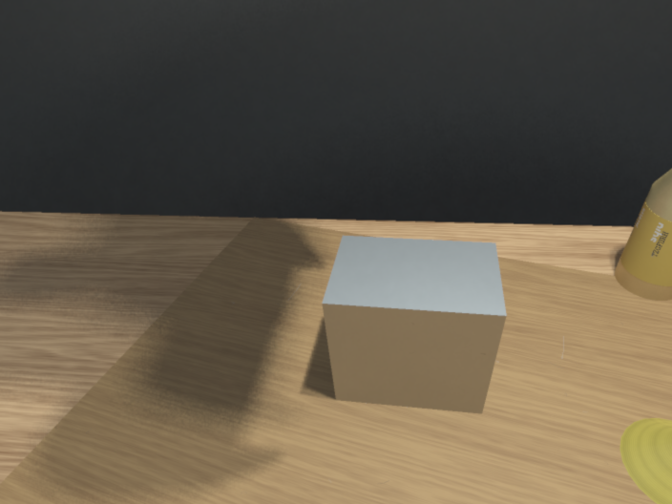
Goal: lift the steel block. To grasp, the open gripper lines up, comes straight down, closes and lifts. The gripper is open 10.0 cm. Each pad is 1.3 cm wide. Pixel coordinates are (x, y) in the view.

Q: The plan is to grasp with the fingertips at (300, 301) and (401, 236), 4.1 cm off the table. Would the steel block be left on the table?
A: Yes
